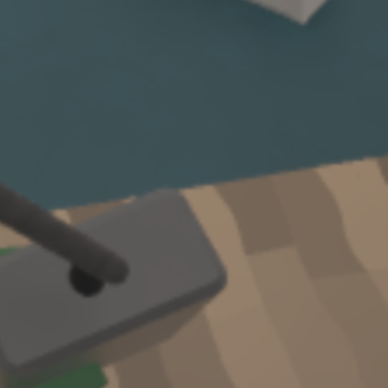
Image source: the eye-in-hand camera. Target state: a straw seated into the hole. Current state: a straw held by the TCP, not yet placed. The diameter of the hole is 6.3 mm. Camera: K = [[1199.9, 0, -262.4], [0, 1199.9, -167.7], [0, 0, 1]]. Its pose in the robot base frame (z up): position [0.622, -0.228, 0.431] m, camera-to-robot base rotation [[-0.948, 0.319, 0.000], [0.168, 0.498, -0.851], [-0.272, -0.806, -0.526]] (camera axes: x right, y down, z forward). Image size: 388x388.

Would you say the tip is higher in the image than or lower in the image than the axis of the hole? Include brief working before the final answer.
Tip at (113, 269), hole at (86, 277)
Gap along the axis ≈ 27.7 mm
Pushed straight in, it lands at (97, 298)
Its miss has a component of 21.0 px down in the image
Scale that way ≈ 6.09 px/mm
Offset = 21.0 / 6.09 = 3.4 mm
Final answer: lower

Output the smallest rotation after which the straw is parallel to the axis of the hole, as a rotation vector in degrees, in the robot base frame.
[-12, -22, 11]

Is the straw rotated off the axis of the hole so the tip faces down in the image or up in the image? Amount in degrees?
5° down

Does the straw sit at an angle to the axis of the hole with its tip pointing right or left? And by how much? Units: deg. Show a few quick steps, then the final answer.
Tip at (113, 269)
30 mm back along its center line: (29, 219)
If it were straight, that would be at (136, 229)
The difference has a component of 103.3 px left
At about 7.57 px/mm, that's 103.3 / 7.57 = 13.6 mm
Its rear end leans asin(13.6 / 30) = 27° that way, so its tip points right
Final answer: 27° right

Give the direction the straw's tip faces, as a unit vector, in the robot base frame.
[-0.41, -0.22, -0.88]

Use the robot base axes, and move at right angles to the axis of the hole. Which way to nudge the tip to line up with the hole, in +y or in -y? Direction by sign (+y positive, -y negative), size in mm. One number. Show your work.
Move right ≈ -1.4 mm, along [-0.96, 0.25, -0.13]
Move down in the image ≈ -3.4 mm, along [0.28, 0.86, -0.44]
y: -1.4 × 0.25 + -3.4 × 0.86 = -3.3 mm
Final answer: -3.3

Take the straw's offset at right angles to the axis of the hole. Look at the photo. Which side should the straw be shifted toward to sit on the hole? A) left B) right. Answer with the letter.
A

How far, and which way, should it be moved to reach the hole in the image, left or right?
1.4 mm left

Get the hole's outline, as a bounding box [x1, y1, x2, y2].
[68, 259, 105, 296]

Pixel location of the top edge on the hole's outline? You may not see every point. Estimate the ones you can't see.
(84, 259)

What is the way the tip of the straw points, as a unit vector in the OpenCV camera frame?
[0.60, 0.47, 0.65]

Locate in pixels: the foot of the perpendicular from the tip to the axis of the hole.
(101, 246)

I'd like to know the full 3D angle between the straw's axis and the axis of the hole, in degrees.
27
